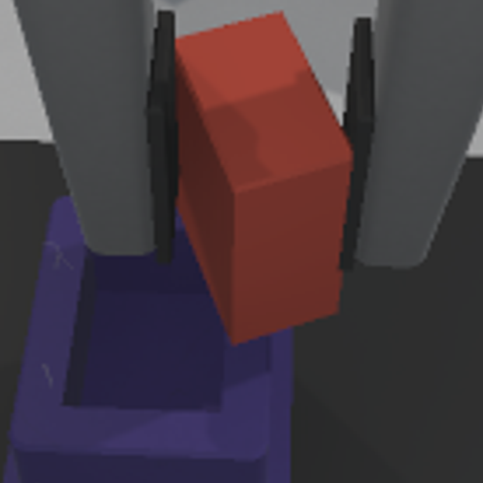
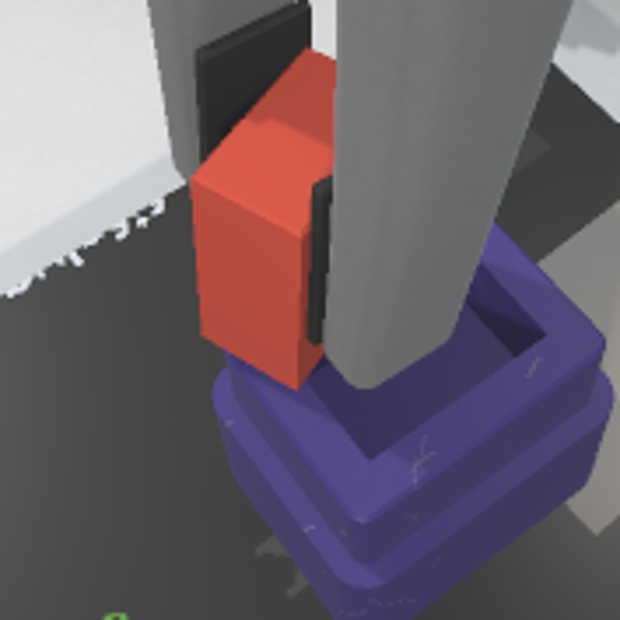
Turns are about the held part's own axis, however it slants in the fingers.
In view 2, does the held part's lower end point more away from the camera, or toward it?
away
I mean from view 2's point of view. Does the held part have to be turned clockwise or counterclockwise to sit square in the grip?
clockwise
